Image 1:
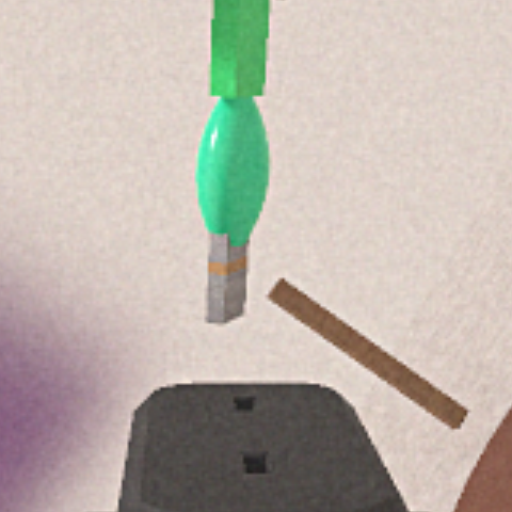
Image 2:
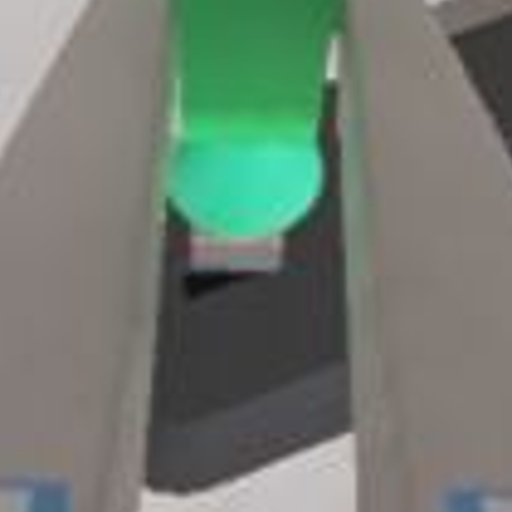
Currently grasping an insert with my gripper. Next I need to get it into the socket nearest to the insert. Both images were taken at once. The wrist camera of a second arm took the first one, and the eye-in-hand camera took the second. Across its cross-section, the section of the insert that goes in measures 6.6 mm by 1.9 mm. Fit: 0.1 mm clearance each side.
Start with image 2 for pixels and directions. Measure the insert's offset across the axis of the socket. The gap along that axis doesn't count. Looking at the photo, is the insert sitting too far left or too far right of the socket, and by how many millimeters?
Too far right, 0.8 mm
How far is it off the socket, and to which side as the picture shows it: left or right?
0.8 mm to the right
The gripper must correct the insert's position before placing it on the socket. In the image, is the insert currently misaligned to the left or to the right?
To the right
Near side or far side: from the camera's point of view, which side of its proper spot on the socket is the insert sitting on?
Near side
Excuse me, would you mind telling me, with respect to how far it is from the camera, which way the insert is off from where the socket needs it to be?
Too near the camera
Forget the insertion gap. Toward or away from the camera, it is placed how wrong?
Too much toward the camera
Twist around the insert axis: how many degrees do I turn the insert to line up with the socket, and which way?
22.4°, counterclockwise
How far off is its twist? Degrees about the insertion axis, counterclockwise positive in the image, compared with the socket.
-22.4
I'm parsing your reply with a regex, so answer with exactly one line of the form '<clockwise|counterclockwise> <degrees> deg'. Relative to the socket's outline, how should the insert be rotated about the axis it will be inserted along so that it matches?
counterclockwise 22.4 deg
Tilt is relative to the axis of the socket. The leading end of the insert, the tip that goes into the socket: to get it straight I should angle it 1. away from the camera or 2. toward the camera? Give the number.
1
